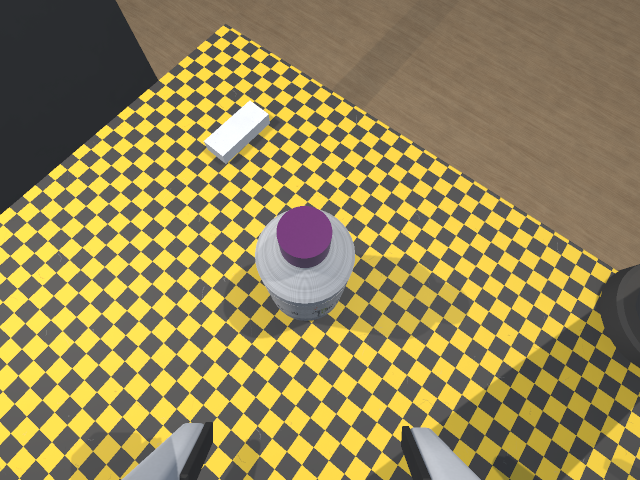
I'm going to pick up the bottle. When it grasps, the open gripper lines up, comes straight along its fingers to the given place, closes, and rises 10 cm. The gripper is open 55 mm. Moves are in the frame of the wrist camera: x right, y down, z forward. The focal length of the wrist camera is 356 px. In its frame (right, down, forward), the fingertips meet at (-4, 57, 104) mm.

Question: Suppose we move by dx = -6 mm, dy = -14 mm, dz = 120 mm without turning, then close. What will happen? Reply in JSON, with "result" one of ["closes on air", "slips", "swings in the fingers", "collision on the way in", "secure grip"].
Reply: {"result": "slips"}

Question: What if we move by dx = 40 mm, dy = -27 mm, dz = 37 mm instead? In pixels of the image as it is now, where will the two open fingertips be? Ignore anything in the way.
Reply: (342, 313) and (480, 317)

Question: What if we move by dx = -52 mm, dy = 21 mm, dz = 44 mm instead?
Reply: (121, 423) and (254, 426)
